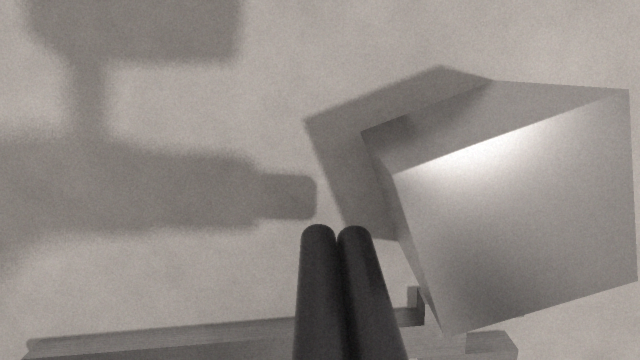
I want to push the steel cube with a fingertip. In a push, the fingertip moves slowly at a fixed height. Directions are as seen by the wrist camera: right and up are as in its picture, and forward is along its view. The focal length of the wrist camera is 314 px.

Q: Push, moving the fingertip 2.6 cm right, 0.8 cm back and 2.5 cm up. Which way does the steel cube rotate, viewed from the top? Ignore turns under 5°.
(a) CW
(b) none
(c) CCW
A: a
